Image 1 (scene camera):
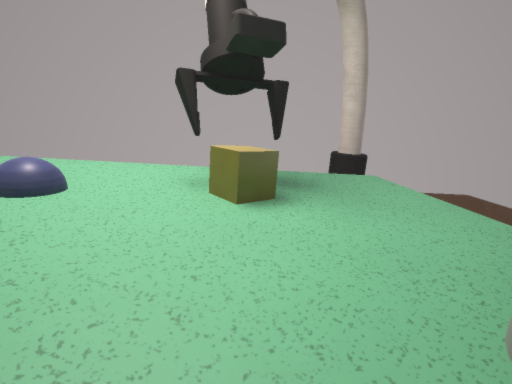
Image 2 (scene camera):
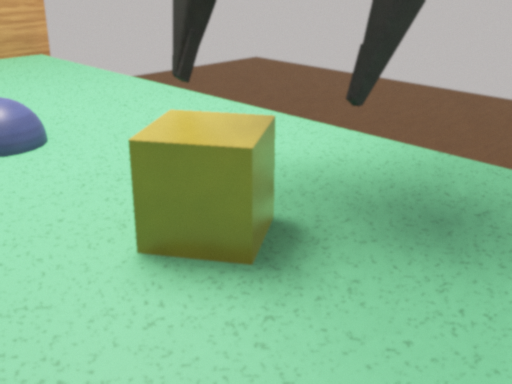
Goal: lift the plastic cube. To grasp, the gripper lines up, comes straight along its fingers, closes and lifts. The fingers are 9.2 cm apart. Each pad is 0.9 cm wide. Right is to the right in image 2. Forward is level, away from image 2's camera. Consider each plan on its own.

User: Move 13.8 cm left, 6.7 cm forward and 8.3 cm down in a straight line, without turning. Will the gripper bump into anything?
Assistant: Yes

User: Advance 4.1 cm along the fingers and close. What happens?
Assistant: It's held firmly, and lifts cleanly.

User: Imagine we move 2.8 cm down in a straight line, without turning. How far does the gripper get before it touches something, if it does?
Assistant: All the way

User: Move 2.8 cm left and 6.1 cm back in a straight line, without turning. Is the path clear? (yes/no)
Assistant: yes

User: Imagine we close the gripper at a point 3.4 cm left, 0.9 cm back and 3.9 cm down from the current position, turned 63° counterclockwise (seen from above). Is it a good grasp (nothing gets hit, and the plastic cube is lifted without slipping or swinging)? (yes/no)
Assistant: no

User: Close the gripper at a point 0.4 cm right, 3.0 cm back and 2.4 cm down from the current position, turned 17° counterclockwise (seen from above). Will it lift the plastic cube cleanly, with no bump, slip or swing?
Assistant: No
